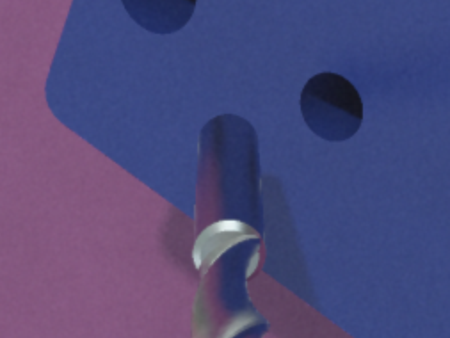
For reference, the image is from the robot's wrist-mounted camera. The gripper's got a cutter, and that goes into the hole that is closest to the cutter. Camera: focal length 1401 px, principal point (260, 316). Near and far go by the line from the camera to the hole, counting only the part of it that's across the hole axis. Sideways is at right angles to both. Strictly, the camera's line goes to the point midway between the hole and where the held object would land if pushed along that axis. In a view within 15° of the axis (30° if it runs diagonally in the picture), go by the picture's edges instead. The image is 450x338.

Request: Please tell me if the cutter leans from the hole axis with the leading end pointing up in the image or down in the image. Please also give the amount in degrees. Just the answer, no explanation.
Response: up, 18 degrees

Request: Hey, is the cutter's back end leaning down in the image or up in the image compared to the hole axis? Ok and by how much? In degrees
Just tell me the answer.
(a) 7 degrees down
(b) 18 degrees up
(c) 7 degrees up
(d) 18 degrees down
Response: d

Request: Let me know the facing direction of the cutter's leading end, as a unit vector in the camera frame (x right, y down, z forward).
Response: [-0.02, -0.46, 0.89]

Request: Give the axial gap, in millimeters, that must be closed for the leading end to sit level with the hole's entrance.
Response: 18 mm

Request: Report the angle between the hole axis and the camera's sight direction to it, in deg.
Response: 33 degrees

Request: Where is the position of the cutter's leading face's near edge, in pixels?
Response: (246, 126)

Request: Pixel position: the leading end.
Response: (228, 140)

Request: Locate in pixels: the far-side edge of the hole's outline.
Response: (305, 121)

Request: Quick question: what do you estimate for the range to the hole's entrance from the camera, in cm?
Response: 22.2 cm

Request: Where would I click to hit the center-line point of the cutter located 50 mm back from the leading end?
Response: (229, 287)

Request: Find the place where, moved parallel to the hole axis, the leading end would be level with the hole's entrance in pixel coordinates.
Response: (286, 108)

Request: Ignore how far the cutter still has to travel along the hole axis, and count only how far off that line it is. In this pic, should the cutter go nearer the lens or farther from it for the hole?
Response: Nearer

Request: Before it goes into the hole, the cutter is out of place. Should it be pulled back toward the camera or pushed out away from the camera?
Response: Pulled back

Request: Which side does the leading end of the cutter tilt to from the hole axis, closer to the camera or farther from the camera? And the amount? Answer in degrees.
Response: farther, 27 degrees

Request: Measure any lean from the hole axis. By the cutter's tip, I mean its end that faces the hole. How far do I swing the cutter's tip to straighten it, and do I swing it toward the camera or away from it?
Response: 27°, toward the camera

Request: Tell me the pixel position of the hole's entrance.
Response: (331, 107)
